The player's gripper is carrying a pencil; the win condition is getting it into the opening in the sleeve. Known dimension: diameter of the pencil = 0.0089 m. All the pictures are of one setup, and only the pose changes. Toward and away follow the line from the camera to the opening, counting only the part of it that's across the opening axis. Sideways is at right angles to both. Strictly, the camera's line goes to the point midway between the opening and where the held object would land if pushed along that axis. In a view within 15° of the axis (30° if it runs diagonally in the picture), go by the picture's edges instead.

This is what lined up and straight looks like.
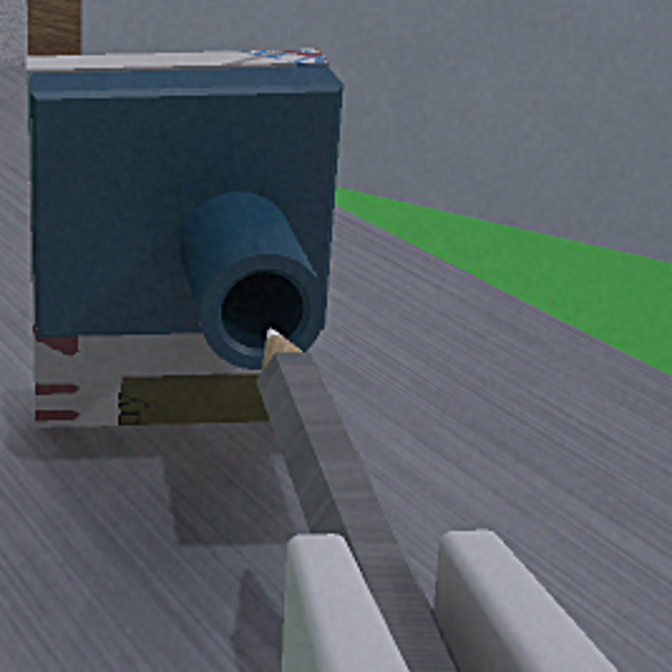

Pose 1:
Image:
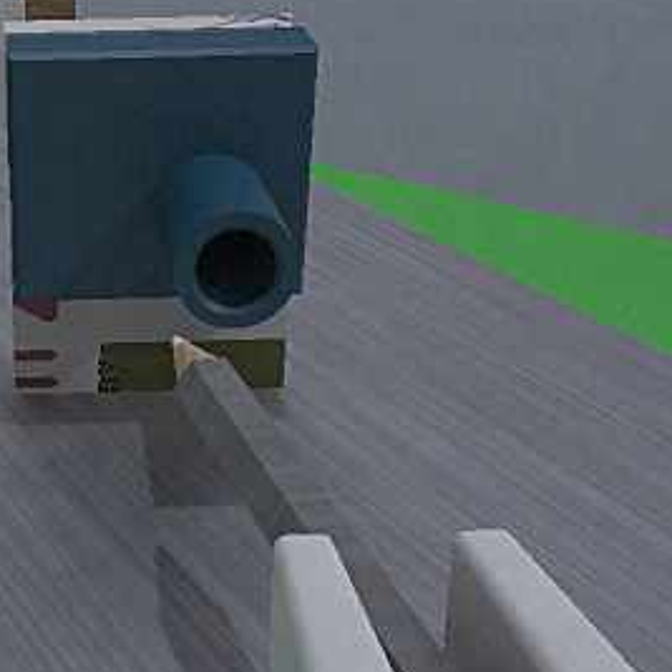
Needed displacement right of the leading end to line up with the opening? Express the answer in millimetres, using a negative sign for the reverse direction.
10.9

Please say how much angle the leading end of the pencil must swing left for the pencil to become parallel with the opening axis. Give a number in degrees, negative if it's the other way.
-9

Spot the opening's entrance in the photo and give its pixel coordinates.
x=236, y=271

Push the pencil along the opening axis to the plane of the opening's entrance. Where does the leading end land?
x=167, y=309

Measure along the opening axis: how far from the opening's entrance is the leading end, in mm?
10.5 mm
